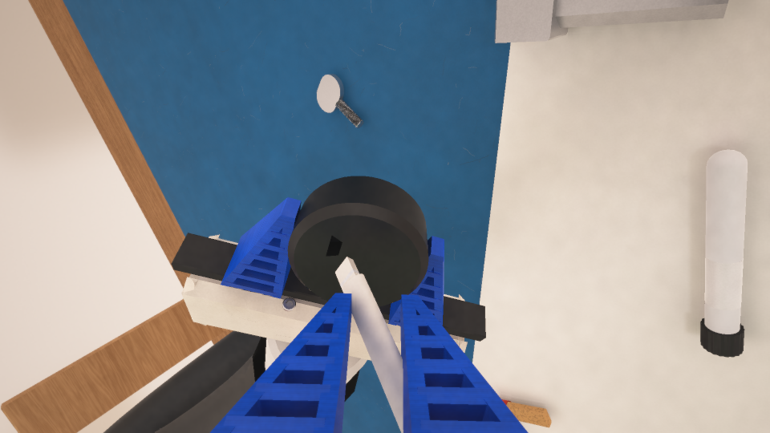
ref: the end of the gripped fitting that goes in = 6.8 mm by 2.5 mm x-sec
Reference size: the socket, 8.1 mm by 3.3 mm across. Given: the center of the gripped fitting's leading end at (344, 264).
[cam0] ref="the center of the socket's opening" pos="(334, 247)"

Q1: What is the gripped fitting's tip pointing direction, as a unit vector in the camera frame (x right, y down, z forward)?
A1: [-0.41, -0.73, 0.55]
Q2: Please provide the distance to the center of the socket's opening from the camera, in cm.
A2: 10.5 cm
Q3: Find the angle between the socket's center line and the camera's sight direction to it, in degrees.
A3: 42 degrees
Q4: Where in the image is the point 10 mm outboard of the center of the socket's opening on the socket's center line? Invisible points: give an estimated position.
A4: (328, 273)
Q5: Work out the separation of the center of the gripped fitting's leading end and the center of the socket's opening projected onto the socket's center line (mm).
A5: 5.2 mm
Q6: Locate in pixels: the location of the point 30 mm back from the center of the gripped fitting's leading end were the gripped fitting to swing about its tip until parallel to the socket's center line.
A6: (325, 368)
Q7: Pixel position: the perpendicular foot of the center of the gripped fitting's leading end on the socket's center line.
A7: (331, 260)
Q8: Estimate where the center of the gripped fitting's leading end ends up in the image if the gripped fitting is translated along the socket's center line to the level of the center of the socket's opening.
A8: (347, 251)
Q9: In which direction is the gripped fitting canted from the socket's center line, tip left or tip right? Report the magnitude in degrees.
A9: Left, 30 degrees
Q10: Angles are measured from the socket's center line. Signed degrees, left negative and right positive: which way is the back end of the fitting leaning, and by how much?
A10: +30°
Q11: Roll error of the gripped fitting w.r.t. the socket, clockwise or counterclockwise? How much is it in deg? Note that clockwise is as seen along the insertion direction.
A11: Clockwise, 15 degrees
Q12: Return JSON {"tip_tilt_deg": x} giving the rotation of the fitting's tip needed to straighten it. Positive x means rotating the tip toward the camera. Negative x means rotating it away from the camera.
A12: {"tip_tilt_deg": -11}
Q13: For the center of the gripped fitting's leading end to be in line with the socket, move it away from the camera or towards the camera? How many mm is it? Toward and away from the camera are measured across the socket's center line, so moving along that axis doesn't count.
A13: Towards, 0.4 mm
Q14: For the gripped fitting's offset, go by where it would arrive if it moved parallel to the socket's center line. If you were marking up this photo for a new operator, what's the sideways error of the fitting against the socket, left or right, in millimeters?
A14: Right, 3.6 mm
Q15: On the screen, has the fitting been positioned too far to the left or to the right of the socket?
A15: It has been positioned too far to the right.
